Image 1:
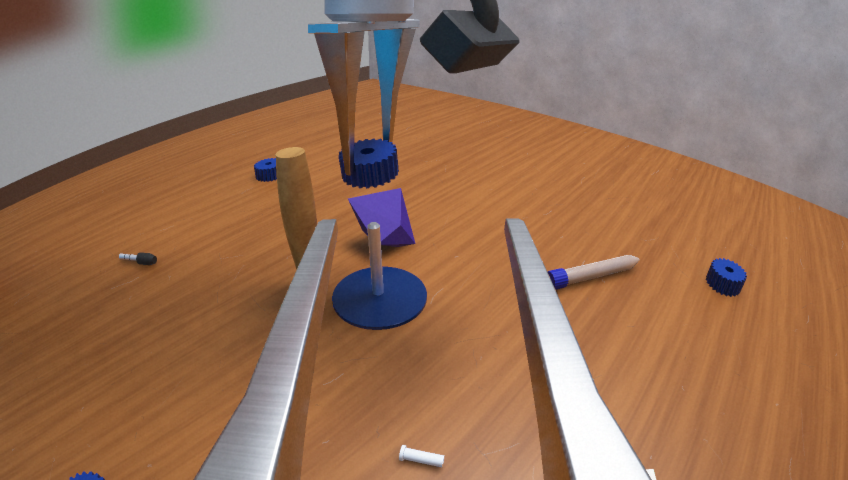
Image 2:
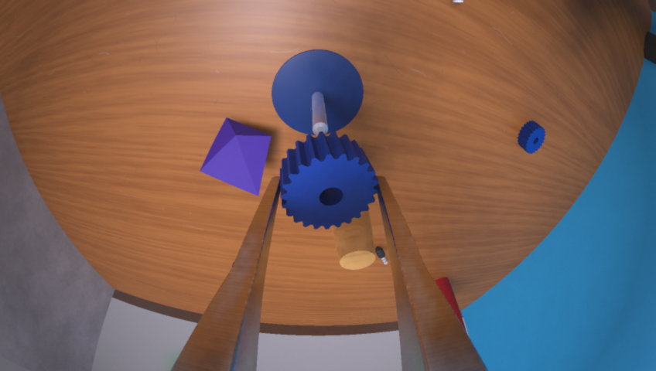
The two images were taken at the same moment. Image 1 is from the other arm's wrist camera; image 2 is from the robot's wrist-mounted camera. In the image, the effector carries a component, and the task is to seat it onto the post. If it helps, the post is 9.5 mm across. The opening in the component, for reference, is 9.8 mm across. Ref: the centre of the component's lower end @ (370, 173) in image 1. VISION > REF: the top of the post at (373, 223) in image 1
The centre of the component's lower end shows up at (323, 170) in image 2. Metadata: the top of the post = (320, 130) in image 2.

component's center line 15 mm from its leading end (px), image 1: (367, 155)
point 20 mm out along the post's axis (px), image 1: (371, 200)
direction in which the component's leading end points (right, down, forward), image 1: [0.06, 0.79, 0.61]
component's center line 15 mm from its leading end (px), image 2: (329, 191)
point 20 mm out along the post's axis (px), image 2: (321, 147)
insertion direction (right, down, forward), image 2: [-0.06, -0.64, 0.77]
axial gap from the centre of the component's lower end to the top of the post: 41.1 mm
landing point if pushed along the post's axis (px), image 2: (320, 130)
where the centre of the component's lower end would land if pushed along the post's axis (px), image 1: (373, 223)

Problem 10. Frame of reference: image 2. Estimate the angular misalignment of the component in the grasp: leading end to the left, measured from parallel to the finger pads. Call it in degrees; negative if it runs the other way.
10

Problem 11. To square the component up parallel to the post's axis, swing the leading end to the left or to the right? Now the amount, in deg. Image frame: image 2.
right, 6°

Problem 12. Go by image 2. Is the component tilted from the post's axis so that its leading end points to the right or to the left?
left
